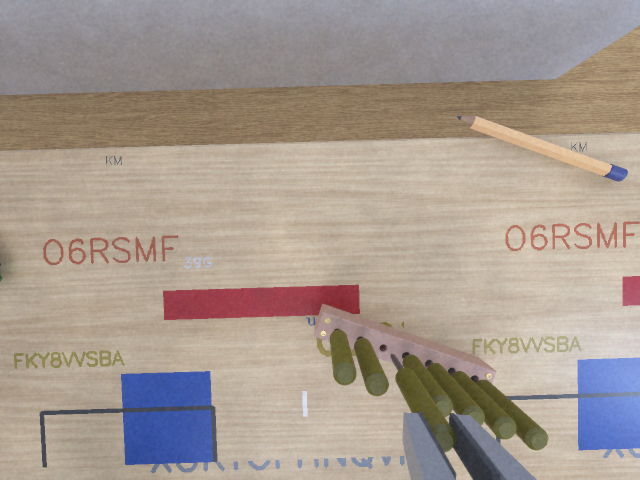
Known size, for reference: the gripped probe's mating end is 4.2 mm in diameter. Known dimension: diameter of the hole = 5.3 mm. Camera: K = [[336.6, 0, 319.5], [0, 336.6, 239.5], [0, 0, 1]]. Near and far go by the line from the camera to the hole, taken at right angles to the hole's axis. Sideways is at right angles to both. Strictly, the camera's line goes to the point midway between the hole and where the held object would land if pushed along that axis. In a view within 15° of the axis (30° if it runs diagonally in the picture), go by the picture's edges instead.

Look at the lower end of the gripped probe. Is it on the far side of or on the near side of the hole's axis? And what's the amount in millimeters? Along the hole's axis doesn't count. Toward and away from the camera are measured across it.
2 mm to the far side

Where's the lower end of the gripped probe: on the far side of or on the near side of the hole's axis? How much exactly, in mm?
2 mm to the far side

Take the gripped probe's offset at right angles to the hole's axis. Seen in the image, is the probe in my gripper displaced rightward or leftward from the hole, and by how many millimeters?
Rightward, 3 mm

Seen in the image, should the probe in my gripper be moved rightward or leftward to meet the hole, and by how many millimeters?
Leftward, 3 mm
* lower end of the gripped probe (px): (391,353)
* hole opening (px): (383,348)
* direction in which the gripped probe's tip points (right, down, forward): [0.00, -0.03, 1.00]
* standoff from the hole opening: 11 mm
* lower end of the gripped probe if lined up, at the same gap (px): (386,353)
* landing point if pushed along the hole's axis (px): (388,348)
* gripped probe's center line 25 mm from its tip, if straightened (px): (399,368)
